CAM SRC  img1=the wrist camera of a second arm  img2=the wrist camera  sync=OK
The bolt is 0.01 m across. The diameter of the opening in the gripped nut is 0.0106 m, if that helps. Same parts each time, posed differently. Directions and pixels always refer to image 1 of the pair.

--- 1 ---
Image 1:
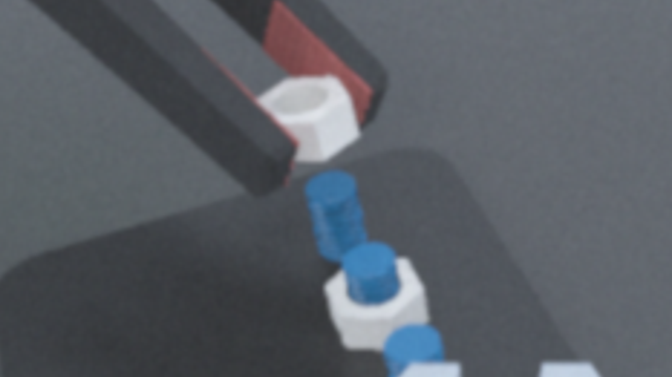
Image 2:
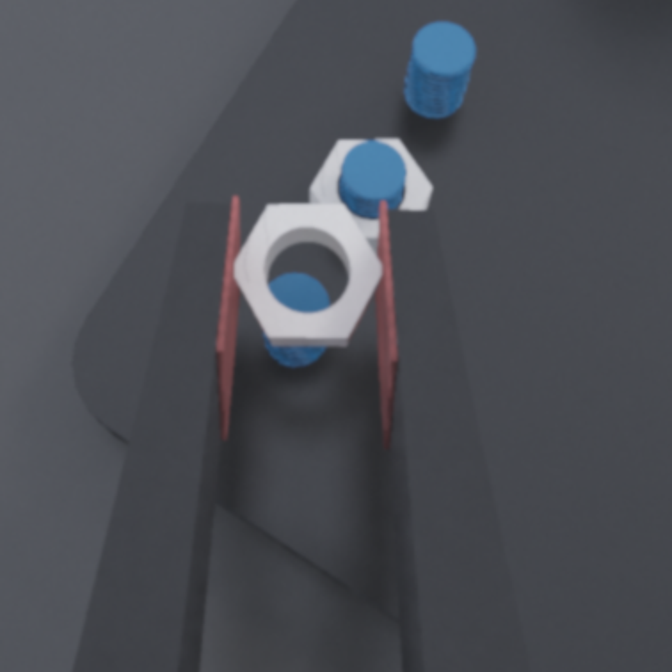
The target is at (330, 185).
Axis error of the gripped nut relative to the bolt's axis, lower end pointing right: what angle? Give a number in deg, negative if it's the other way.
3

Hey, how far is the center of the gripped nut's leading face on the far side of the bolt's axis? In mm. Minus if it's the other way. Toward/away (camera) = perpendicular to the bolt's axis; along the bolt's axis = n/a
-0.8

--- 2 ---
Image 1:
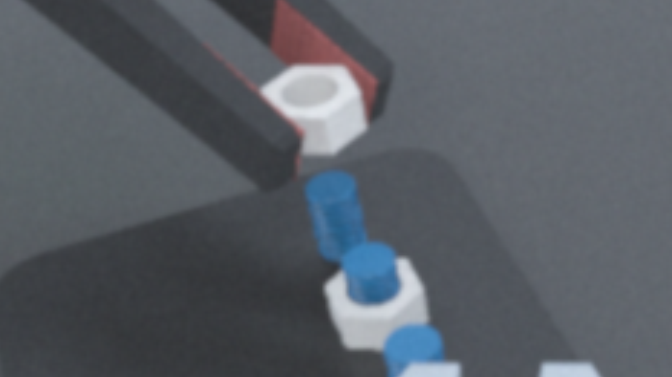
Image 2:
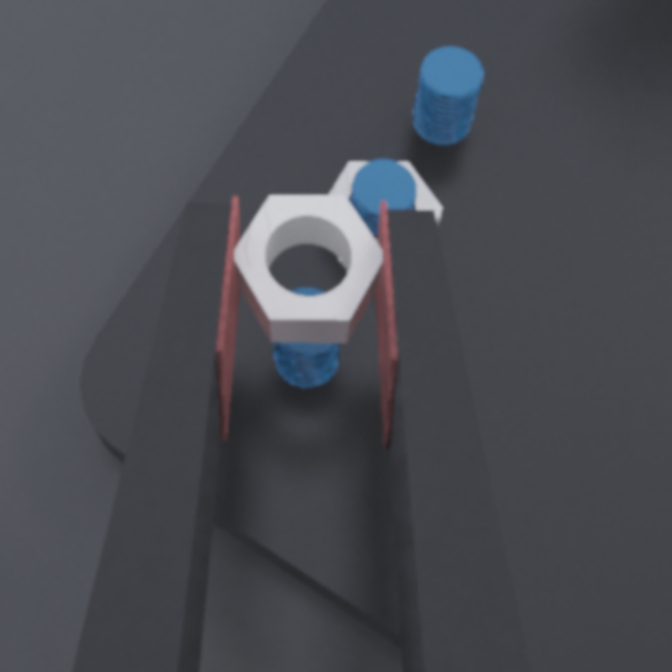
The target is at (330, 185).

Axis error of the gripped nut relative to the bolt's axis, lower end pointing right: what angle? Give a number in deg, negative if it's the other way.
0

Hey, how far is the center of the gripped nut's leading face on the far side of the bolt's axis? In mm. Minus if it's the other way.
0.0

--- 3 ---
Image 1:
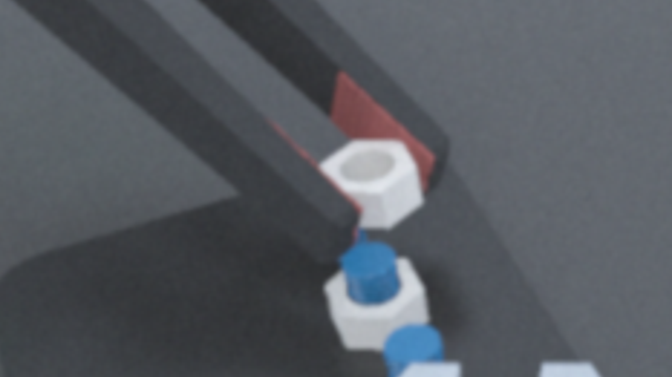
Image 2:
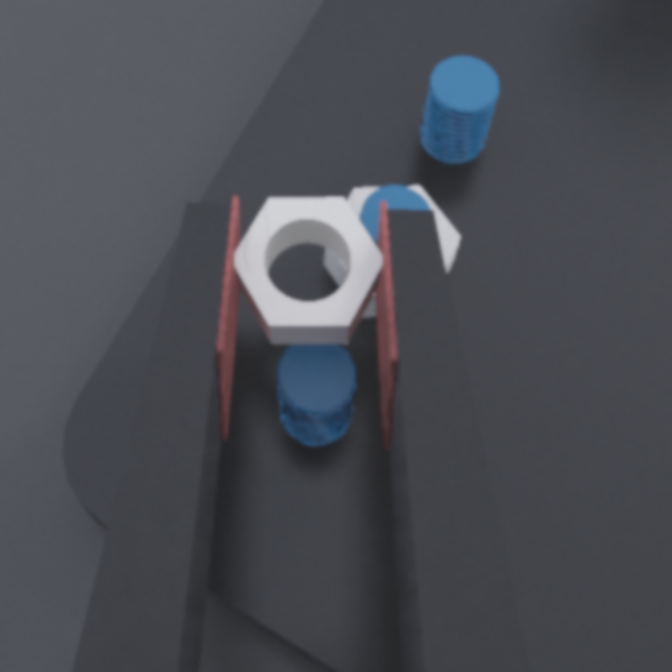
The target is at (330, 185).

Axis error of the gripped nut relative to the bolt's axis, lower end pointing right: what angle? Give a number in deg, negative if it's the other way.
2

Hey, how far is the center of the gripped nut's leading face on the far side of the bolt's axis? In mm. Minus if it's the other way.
-8.4

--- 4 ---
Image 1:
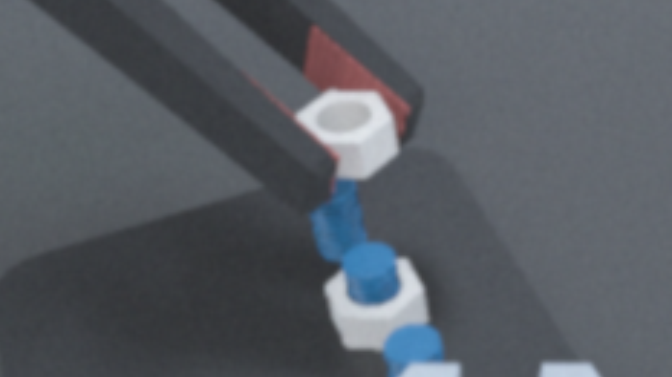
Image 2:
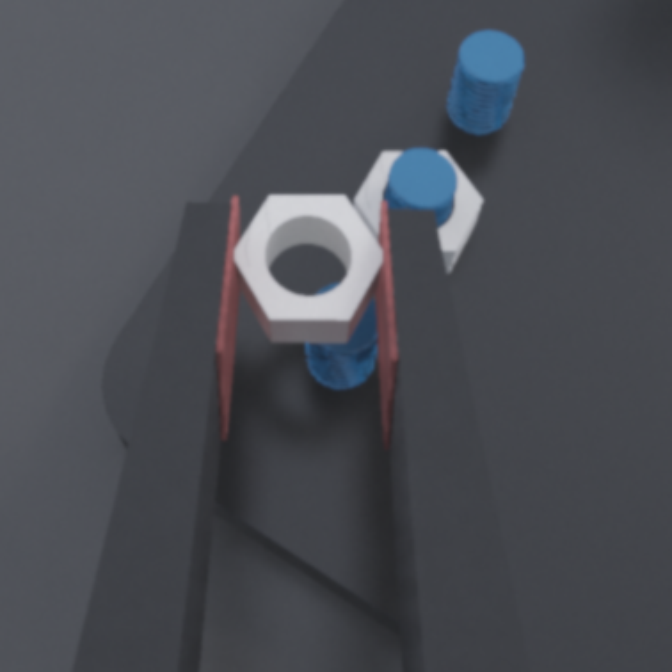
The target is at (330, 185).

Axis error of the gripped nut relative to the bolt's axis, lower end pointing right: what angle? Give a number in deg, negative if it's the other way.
0

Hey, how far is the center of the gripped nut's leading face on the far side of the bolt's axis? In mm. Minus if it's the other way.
1.2

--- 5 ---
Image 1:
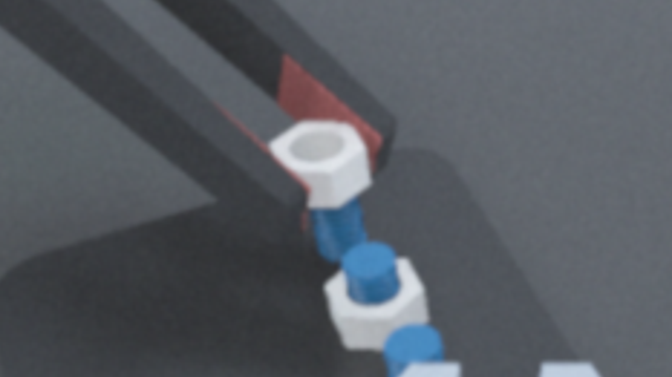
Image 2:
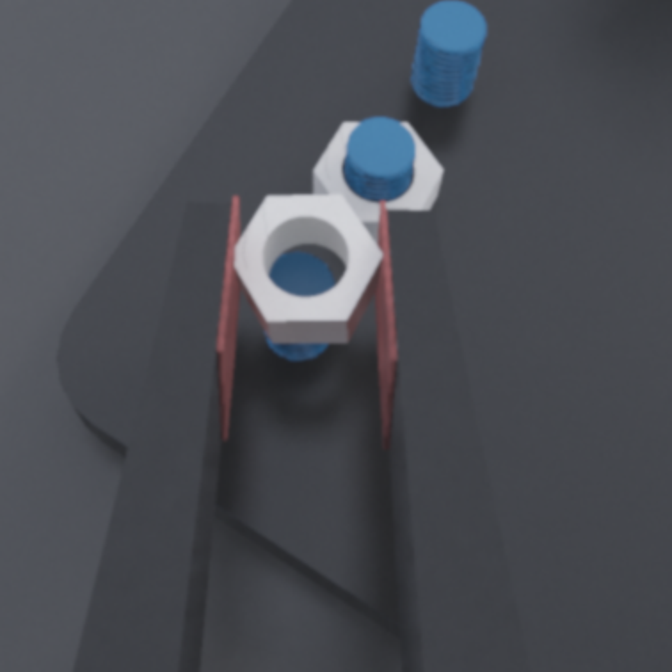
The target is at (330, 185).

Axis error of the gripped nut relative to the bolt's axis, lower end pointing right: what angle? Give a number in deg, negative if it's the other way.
-2

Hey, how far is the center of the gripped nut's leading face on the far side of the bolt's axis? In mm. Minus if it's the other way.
-0.8

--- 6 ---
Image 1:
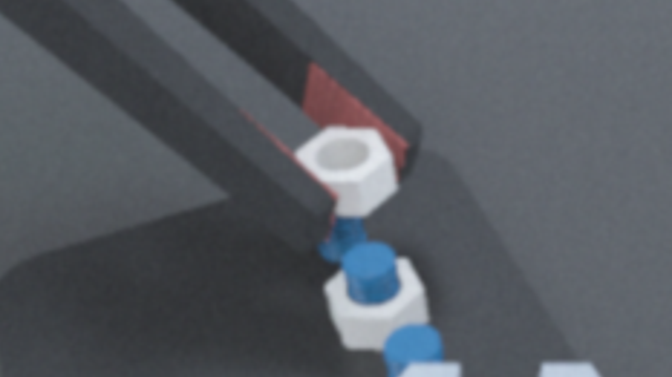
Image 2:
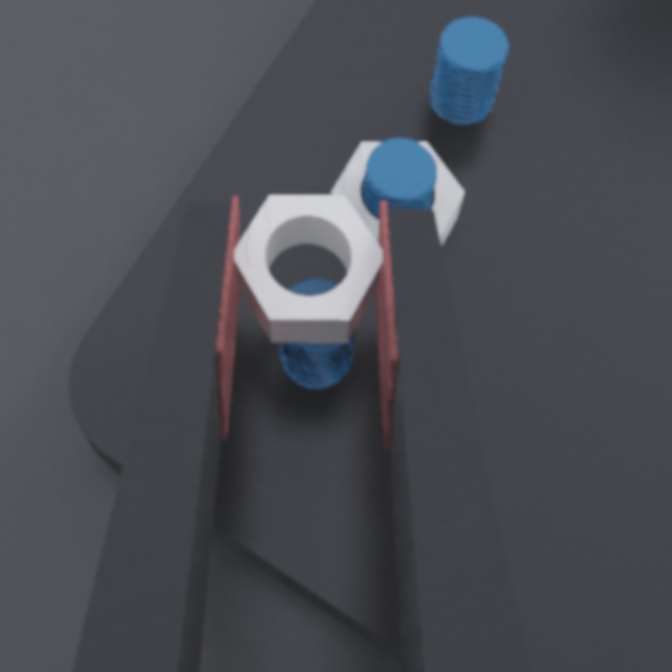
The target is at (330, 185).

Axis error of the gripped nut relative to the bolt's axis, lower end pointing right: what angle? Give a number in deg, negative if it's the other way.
0

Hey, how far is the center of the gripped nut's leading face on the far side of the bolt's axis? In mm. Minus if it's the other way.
-2.4
